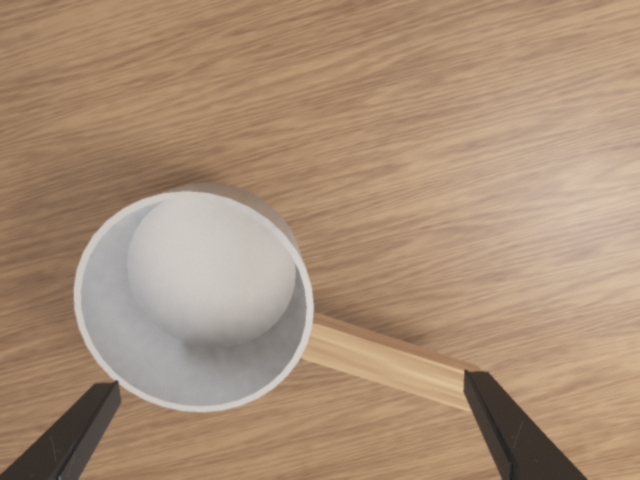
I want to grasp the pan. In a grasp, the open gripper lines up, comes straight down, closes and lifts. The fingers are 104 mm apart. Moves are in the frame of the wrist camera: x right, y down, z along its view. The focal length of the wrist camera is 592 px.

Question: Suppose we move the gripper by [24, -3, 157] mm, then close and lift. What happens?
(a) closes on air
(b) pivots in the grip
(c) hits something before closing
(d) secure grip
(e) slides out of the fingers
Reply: b

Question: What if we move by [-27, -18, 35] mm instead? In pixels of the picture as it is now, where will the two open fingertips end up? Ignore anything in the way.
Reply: [79, 316] and [366, 307]

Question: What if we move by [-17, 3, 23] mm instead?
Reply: [93, 383] and [397, 374]

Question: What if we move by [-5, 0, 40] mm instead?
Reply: [144, 363] and [424, 354]
